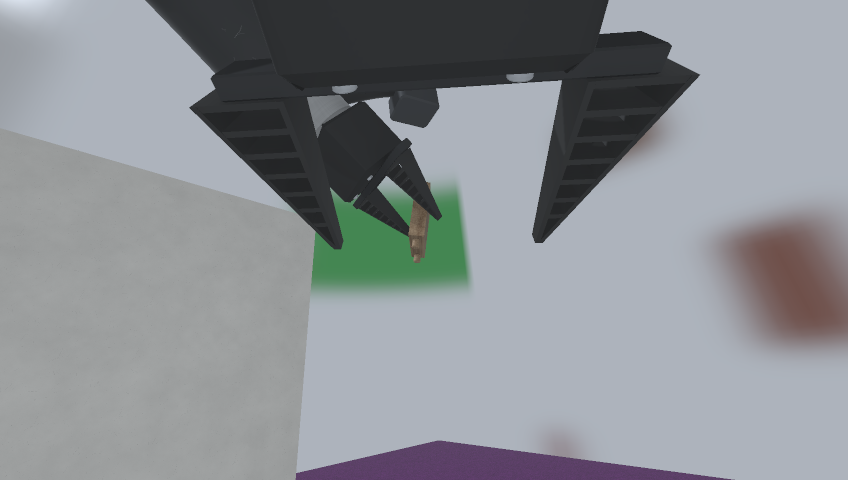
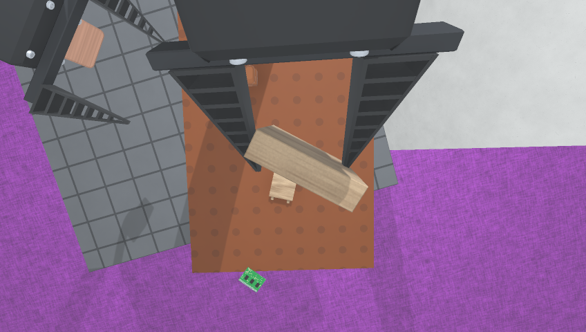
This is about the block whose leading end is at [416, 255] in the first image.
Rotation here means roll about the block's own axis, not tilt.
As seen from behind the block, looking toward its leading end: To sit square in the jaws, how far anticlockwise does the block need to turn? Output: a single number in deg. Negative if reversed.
+30
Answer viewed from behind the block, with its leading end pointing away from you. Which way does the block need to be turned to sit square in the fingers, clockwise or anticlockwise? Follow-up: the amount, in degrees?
Anticlockwise, 30°
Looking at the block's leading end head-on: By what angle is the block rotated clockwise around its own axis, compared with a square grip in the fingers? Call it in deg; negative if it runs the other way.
-30
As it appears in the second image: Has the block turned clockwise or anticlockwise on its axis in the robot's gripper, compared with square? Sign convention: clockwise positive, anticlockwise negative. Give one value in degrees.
+30
